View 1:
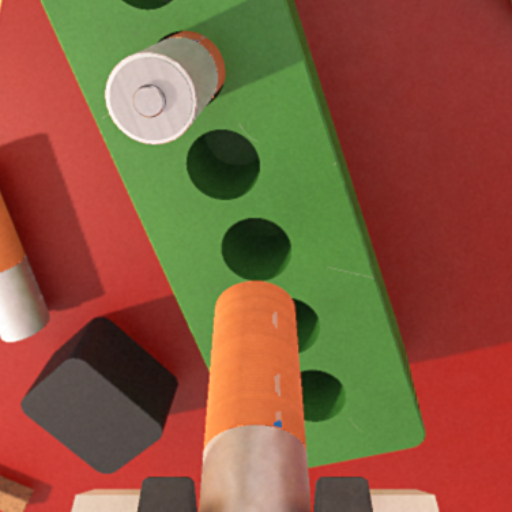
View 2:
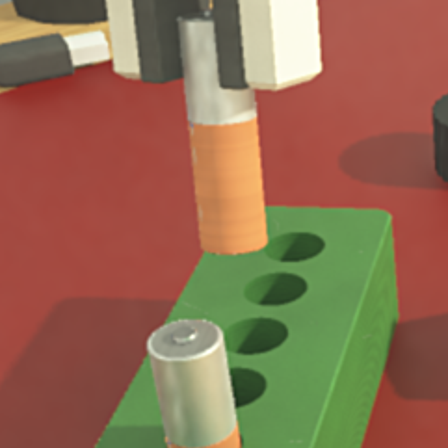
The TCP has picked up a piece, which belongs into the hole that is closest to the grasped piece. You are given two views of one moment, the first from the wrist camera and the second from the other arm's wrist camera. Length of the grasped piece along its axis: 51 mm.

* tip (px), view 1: [255, 309]
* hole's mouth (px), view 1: [256, 250]
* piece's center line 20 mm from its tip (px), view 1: [255, 404]
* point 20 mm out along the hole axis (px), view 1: [246, 299]
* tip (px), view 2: [234, 245]
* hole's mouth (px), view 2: [254, 335]
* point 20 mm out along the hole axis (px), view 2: [243, 260]
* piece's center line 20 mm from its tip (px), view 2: [226, 157]
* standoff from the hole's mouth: 23.4 mm
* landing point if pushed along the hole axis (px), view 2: [247, 333]
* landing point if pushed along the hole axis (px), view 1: [265, 250]
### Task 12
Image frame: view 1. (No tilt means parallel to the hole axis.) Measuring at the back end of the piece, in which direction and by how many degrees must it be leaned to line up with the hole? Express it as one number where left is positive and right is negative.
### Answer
+7°
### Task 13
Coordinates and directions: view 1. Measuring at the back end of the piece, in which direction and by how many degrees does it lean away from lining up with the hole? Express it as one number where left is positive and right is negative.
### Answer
-7°
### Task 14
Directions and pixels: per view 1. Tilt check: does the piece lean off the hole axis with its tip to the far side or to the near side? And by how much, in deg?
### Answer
10° to the near side
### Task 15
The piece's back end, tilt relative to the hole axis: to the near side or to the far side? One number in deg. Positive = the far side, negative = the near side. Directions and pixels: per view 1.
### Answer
+10
